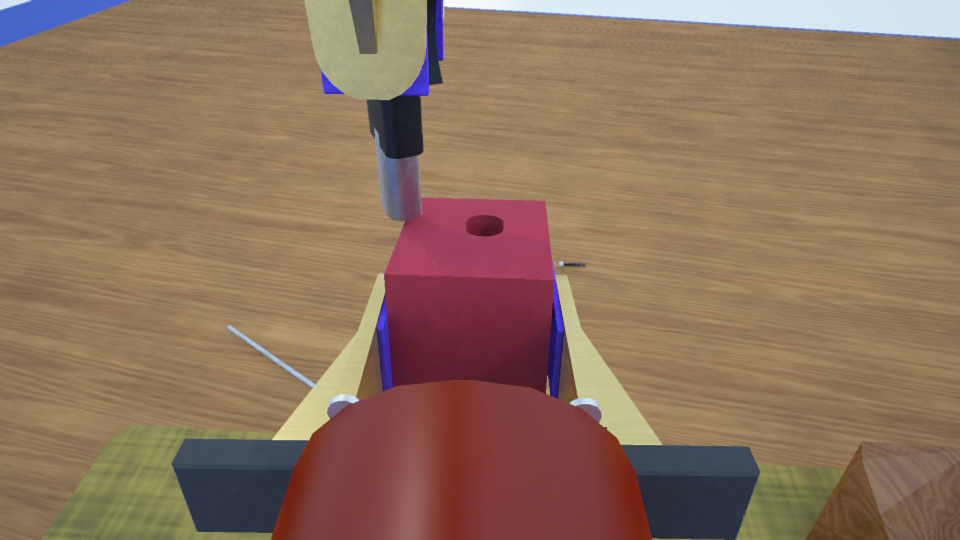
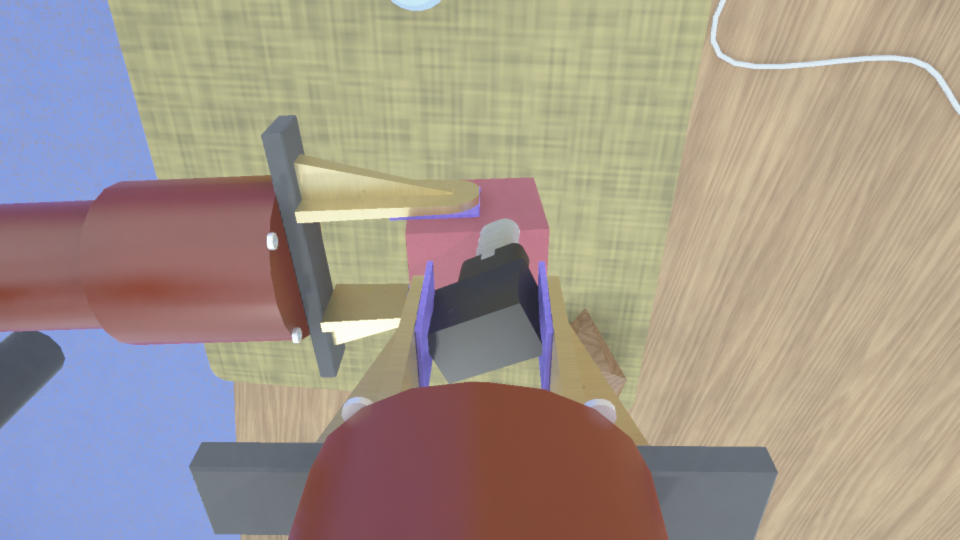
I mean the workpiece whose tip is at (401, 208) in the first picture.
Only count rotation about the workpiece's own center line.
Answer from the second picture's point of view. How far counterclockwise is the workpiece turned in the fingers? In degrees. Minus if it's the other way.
25
